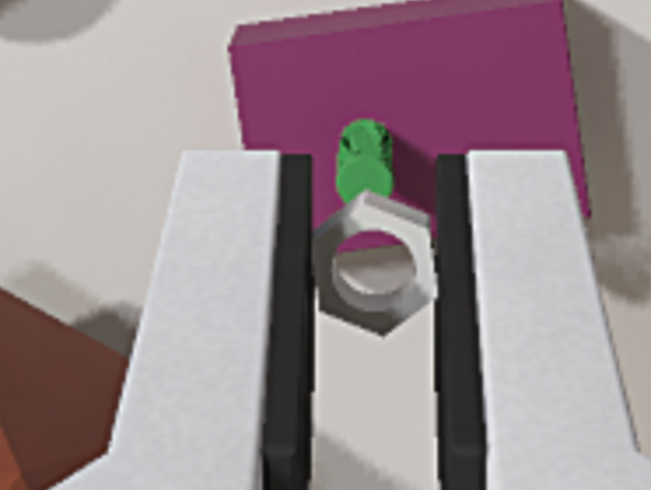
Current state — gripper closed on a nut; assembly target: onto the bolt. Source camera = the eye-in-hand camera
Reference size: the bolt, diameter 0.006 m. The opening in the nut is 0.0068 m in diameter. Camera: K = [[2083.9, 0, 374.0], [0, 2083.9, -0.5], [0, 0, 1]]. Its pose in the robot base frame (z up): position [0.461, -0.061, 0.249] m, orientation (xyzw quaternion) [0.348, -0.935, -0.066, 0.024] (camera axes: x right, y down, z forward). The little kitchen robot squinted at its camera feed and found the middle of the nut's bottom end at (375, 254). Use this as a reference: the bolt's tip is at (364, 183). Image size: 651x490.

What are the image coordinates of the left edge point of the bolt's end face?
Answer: (336, 183)
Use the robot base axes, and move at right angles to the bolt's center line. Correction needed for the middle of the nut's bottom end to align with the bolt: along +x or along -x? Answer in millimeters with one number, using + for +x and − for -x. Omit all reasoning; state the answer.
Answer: -2.0
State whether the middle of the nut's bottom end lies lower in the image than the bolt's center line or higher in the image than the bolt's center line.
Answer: Higher
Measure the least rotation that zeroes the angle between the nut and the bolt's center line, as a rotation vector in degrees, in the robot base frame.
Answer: [1, -2, 0]
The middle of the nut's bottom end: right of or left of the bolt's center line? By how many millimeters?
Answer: 1.1 mm right
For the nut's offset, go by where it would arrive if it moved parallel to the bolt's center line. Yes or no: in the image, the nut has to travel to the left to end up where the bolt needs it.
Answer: Yes
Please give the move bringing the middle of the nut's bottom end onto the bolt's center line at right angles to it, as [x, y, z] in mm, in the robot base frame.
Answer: [-2.0, 4.1, 0.0]
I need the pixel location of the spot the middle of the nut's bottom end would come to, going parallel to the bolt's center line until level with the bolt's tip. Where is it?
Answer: (375, 142)
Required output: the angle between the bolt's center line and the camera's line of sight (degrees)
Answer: 13
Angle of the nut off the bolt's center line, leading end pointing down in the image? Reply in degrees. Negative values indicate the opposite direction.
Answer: 0
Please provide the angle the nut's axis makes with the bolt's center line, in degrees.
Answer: 2
